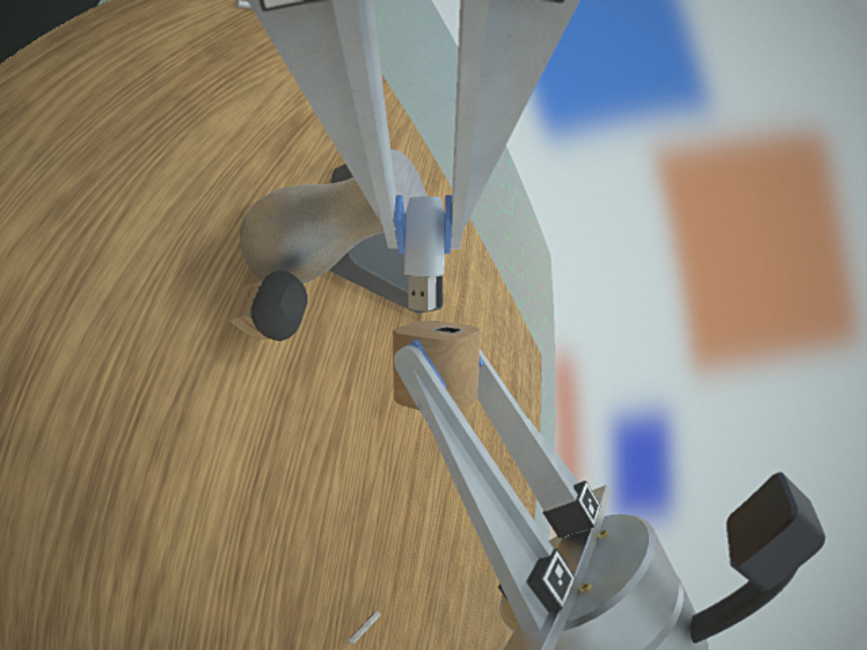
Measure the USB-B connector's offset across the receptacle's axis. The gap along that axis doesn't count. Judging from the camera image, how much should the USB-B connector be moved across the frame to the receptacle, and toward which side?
9.4 mm toward the right
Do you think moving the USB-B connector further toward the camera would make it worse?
Yes
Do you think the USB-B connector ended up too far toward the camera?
Yes
